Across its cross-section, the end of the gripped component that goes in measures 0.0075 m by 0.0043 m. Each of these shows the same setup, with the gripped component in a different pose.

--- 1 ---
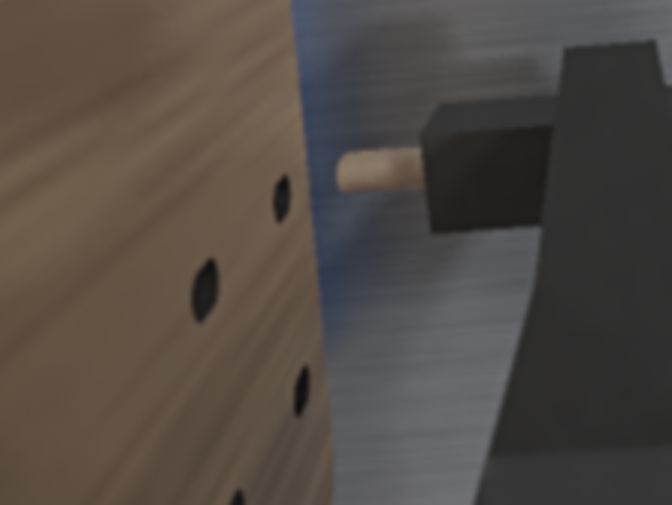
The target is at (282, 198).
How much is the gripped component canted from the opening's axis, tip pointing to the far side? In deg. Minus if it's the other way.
2

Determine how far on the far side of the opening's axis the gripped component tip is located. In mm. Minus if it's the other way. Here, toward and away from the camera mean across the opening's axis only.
5.5

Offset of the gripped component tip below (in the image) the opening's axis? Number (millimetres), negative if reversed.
-2.9

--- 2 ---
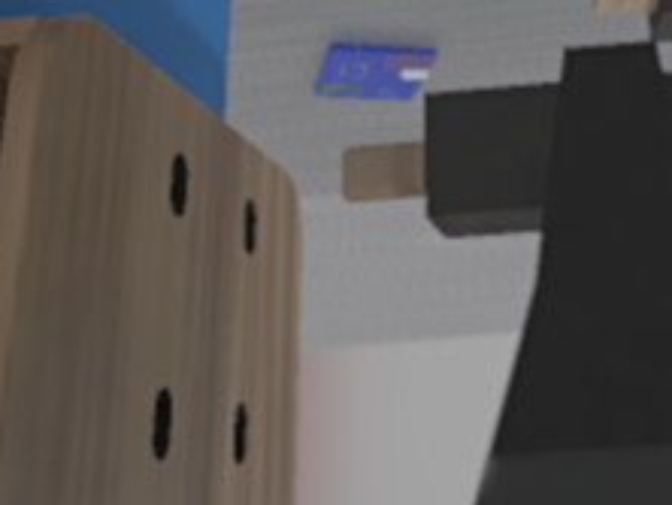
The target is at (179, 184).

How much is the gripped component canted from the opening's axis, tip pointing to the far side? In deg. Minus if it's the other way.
1

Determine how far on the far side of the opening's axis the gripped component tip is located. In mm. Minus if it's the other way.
4.5

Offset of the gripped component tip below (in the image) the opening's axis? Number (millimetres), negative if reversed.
0.5

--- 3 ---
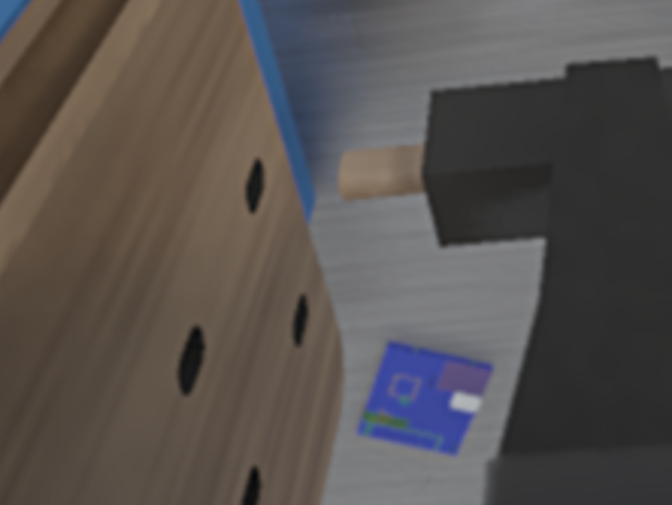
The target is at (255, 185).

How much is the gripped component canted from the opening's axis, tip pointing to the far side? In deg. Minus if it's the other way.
-1

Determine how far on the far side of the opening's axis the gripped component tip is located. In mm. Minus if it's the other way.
-2.4

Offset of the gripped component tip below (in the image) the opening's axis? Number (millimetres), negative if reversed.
-0.5

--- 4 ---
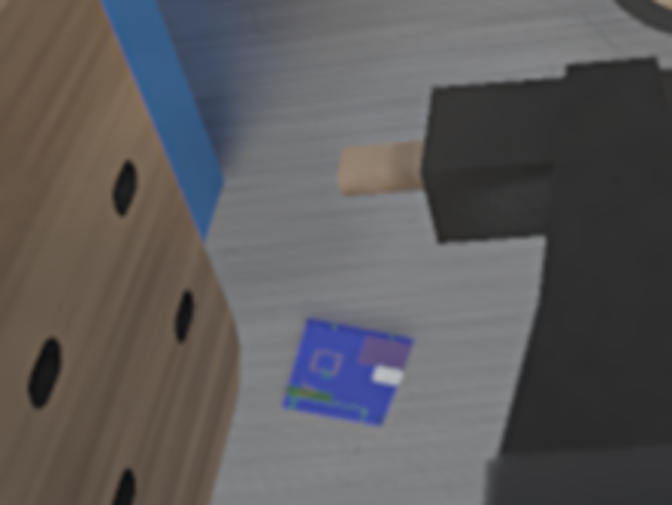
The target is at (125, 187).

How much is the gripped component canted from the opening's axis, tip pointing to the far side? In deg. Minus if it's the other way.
0

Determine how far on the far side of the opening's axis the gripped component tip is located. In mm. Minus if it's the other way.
0.0

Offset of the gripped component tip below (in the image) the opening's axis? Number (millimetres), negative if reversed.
0.0

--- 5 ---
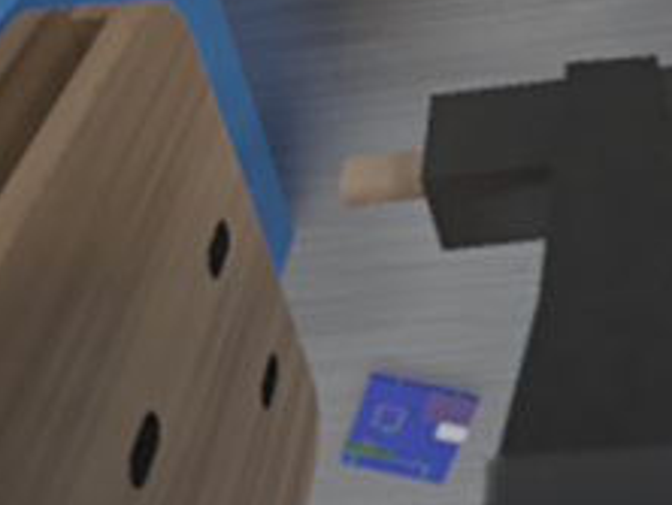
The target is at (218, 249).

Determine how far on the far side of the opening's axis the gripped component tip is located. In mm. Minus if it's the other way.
4.5

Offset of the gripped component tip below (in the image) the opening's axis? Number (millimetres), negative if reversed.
-7.6

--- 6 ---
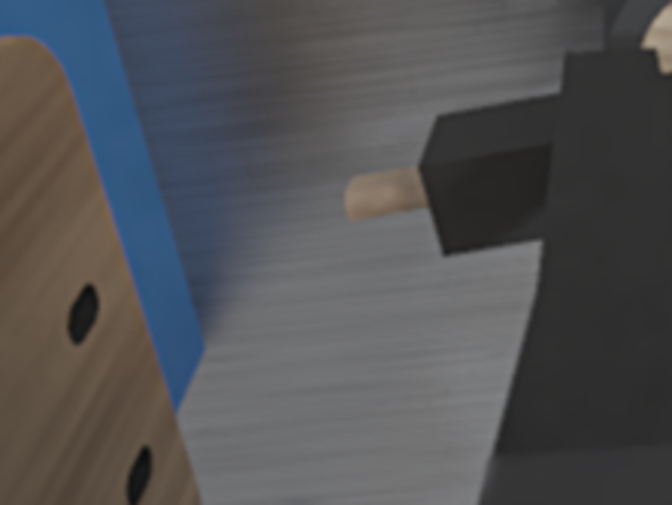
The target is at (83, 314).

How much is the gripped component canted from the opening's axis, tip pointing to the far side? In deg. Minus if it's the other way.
4

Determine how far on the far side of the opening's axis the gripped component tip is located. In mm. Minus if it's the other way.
15.3

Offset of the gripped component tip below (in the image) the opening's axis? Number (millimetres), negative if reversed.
-11.7

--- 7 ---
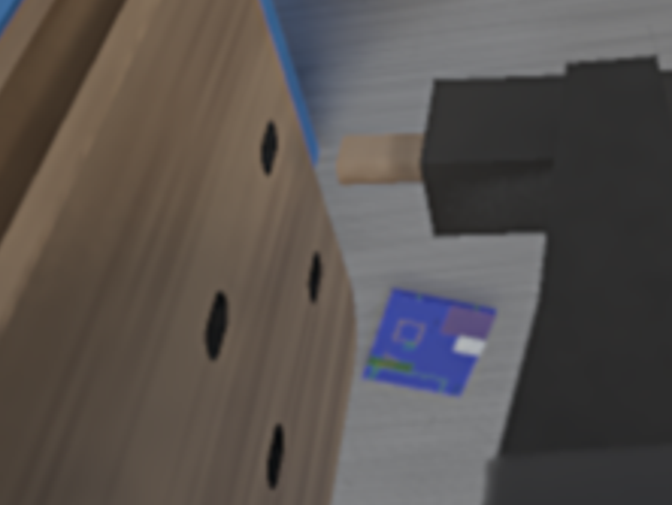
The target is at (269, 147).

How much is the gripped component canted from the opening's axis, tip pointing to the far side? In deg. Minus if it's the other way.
-1

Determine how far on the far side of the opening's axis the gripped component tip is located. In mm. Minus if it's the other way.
-2.5

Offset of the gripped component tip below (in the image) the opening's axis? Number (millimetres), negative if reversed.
2.3

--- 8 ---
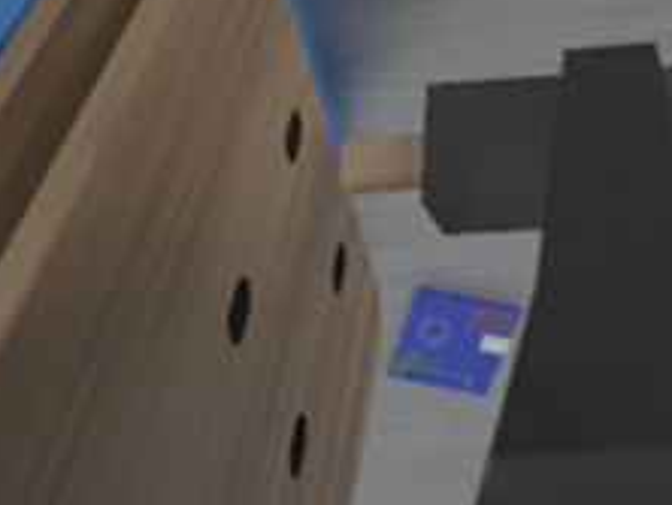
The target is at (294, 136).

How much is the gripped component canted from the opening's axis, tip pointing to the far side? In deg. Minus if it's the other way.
2

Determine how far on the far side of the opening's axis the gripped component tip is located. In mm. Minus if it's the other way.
0.0

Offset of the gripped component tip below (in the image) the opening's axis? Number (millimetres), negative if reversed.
4.4
